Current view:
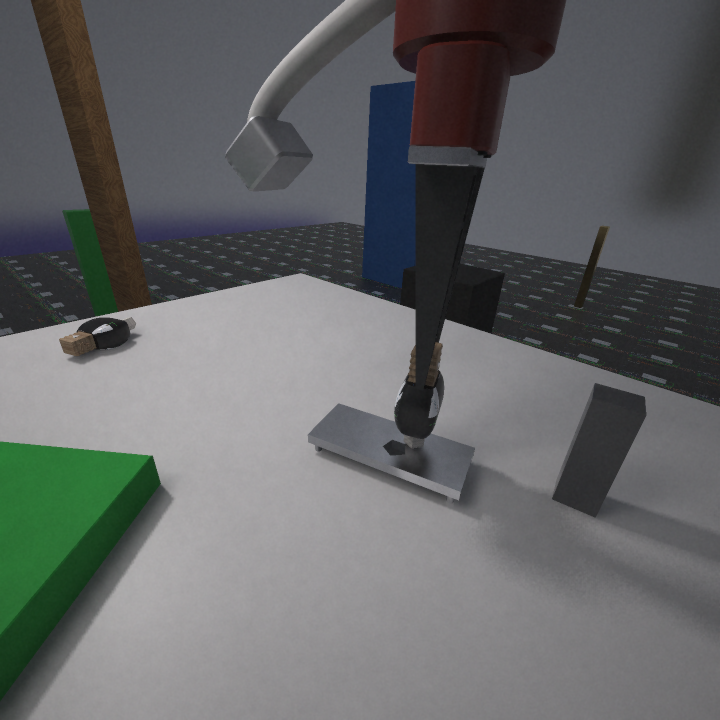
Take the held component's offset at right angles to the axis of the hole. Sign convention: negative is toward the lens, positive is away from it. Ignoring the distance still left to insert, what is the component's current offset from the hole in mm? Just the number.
7.6
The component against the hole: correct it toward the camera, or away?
toward the camera
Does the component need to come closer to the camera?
Yes.
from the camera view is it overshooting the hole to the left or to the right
to the right
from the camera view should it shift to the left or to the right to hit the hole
to the left
